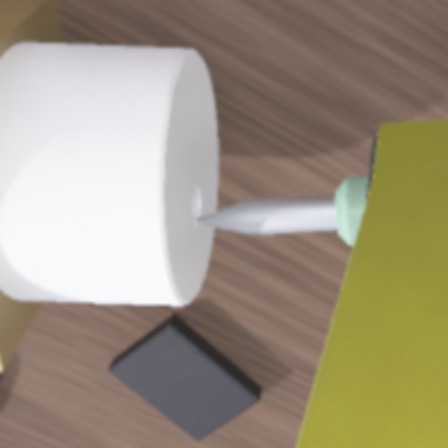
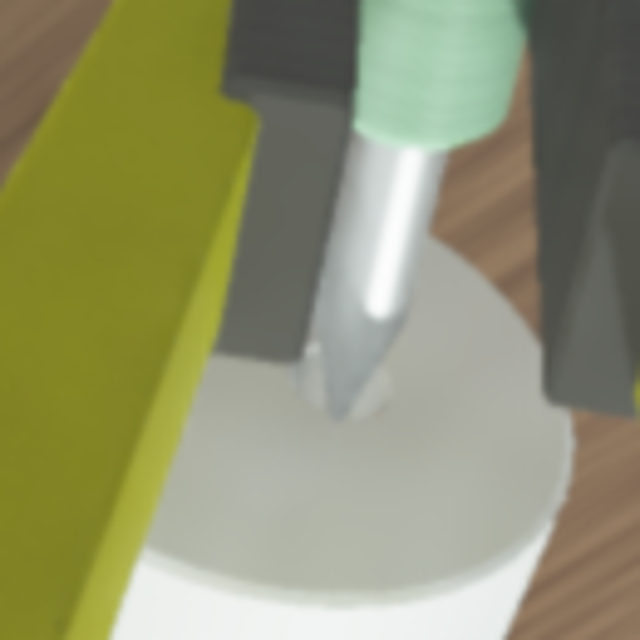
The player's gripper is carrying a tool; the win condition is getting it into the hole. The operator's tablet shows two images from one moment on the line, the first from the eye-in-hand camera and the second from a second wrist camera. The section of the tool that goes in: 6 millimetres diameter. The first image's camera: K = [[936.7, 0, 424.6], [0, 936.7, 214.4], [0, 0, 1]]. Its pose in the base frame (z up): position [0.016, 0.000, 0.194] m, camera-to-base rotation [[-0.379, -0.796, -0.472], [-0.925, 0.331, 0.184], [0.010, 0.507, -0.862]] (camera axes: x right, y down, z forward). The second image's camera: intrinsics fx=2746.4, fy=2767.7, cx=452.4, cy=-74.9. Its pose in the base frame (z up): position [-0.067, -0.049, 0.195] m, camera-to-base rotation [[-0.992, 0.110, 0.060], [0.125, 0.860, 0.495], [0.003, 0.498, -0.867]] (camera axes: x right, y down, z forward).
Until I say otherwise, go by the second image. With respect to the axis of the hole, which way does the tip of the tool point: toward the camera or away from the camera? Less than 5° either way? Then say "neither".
neither
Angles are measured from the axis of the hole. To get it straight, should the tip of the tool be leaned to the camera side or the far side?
Lean it 2° to the camera side.
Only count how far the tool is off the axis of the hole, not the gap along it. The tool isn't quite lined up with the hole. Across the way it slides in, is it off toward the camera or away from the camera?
toward
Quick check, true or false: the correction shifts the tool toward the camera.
False
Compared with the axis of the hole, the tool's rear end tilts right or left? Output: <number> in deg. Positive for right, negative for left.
-6
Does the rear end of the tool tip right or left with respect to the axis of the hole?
Left
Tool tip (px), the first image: (197, 220)
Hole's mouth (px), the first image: (196, 206)
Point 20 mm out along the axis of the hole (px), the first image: (310, 210)
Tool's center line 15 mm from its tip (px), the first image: (284, 215)
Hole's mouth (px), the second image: (340, 379)
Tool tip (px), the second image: (336, 417)
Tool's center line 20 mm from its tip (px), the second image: (392, 168)
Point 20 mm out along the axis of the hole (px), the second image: (429, 141)
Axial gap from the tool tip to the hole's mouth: 1.4 mm
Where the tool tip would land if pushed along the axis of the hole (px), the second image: (330, 433)
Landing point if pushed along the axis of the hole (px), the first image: (189, 220)
